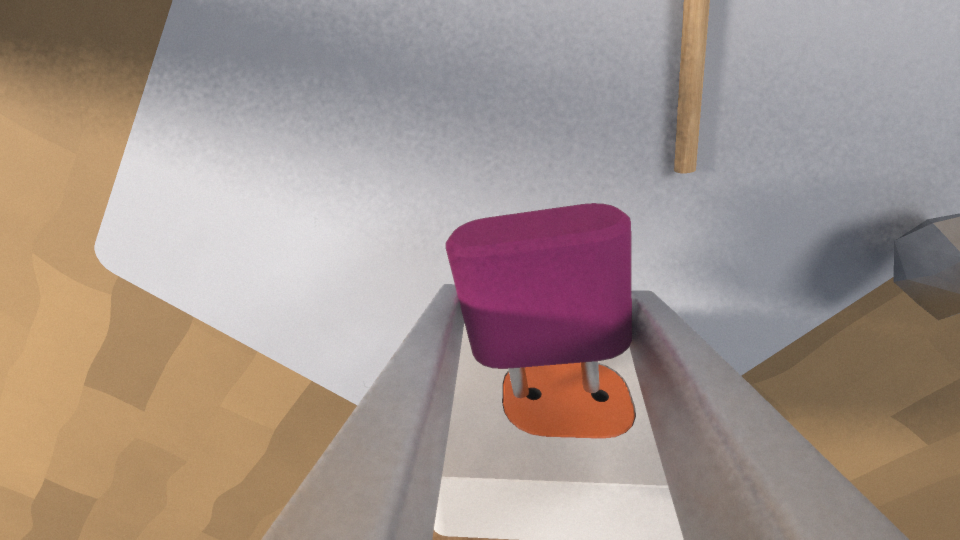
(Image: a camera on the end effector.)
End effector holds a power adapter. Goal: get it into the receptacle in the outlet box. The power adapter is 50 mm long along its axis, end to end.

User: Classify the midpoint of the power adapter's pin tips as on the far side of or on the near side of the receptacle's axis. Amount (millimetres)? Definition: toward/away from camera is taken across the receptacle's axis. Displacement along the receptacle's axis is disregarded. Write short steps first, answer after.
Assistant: Tip at (555, 390), receptacle at (566, 394)
Gap along the axis ≈ 5.4 mm
Pushed straight in, it lands at (554, 404)
Its miss has a component of 12.0 px to the near side
Scale that way ≈ 2.63 px/mm
Offset = 12.0 / 2.63 = 4.6 mm
Answer: 4.6 mm to the near side
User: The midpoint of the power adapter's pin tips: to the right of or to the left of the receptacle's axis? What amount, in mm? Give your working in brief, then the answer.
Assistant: Tip at (555, 390), receptacle at (566, 394)
Gap along the axis ≈ 5.4 mm
Pushed straight in, it lands at (554, 404)
Its miss has a component of 10.7 px left
Scale that way ≈ 3.62 px/mm
Offset = 10.7 / 3.62 = 3.0 mm
Answer: 3.0 mm left
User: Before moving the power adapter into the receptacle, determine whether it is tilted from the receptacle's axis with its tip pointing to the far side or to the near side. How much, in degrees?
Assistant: 3° to the far side
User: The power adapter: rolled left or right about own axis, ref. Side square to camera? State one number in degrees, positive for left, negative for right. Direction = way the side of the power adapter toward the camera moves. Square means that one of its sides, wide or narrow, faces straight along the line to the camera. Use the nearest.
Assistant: 1
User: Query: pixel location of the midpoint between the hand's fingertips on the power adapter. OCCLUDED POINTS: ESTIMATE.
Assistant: (544, 302)
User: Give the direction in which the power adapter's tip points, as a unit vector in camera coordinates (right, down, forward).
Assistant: [0.18, 0.85, 0.49]
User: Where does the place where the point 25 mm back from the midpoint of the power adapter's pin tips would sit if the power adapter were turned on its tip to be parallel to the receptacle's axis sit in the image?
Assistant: (562, 316)
